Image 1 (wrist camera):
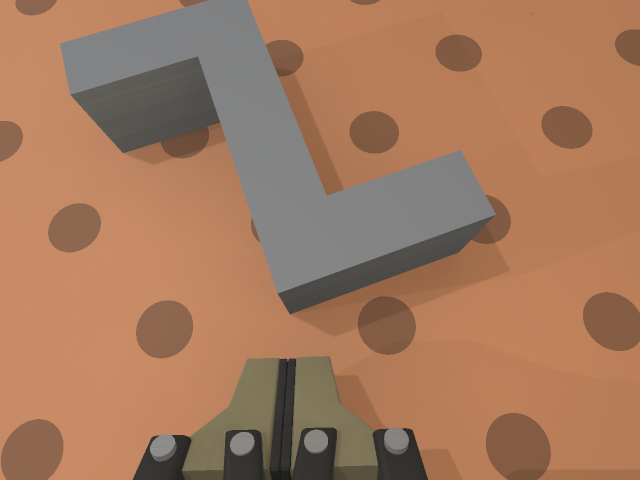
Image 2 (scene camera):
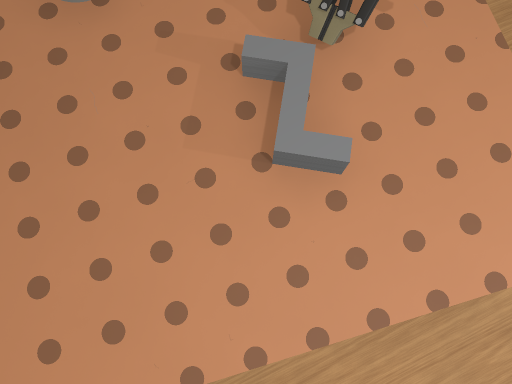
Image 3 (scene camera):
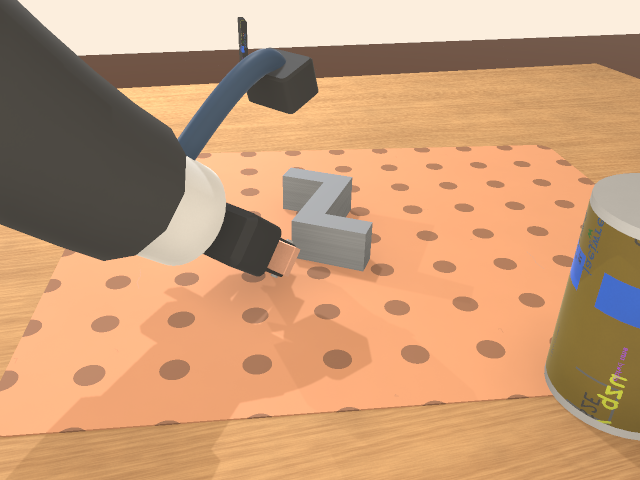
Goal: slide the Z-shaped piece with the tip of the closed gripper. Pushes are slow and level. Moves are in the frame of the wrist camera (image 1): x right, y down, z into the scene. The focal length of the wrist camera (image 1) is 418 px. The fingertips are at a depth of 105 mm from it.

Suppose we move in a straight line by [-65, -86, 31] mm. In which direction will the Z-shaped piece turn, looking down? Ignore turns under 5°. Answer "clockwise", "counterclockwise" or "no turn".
clockwise
